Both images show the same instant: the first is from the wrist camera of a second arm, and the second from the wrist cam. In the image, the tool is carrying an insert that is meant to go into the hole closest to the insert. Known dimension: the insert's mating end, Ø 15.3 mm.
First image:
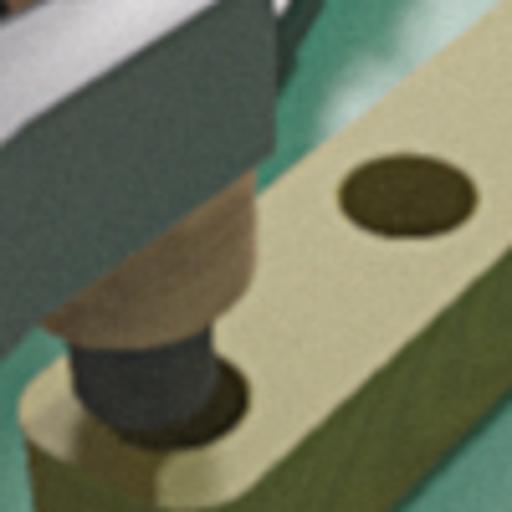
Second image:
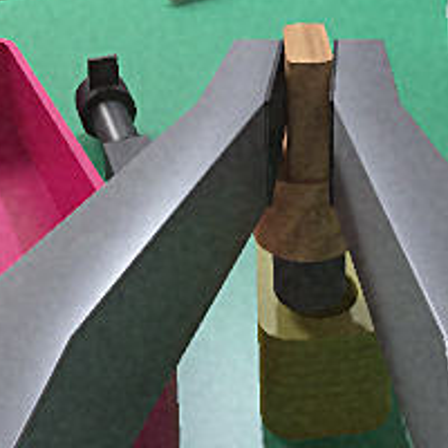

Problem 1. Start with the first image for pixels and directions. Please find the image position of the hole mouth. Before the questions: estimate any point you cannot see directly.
[173, 397]
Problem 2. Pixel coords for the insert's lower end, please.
[143, 381]
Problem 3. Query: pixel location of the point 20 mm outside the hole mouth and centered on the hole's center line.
[164, 244]
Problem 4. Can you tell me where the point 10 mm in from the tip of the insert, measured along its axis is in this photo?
[138, 305]
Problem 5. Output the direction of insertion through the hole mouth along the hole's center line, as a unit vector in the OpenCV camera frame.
[0.02, 0.69, 0.73]
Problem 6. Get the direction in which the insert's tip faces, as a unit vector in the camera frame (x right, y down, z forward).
[0.02, 0.69, 0.73]
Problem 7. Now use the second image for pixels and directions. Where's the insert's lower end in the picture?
[310, 288]
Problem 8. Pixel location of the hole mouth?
[320, 291]
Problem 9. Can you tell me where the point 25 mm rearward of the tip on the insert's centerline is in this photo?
[308, 179]
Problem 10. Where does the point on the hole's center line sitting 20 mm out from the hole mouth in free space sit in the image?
[319, 206]
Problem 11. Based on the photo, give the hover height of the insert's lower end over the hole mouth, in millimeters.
2.4
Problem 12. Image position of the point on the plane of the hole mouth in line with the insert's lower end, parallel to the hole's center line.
[310, 298]
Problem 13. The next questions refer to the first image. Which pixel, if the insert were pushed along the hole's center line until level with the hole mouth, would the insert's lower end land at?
[144, 398]
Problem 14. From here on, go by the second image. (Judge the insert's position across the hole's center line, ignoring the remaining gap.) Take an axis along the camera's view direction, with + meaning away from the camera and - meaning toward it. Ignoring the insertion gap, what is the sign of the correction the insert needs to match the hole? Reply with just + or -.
+
